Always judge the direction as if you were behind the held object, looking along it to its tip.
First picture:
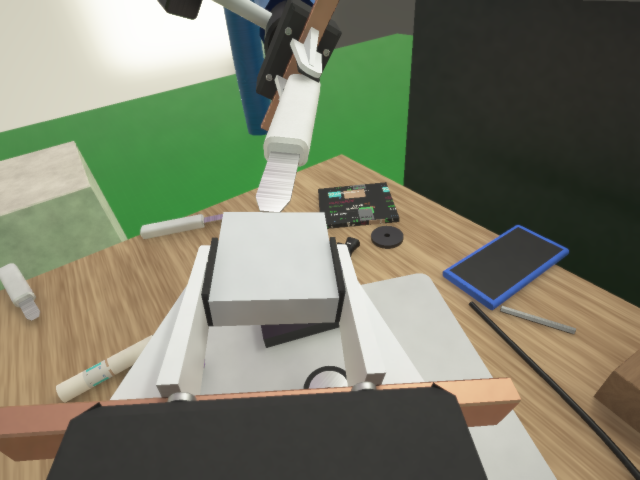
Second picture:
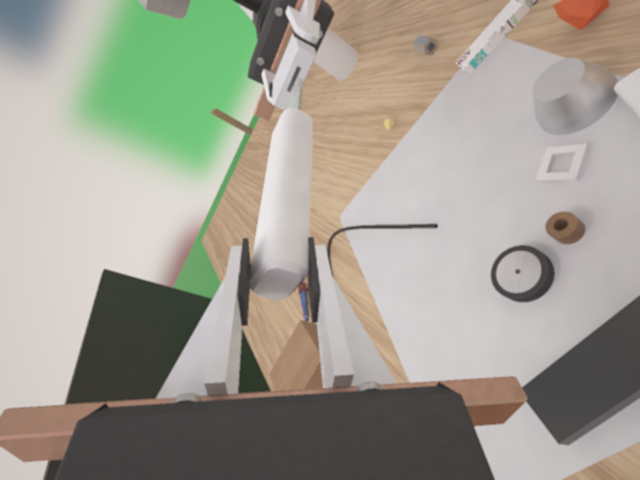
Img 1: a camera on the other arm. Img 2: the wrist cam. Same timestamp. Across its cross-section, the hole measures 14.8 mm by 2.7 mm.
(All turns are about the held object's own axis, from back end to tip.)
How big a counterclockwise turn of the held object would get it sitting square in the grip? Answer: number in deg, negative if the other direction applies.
24
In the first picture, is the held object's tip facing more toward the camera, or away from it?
toward
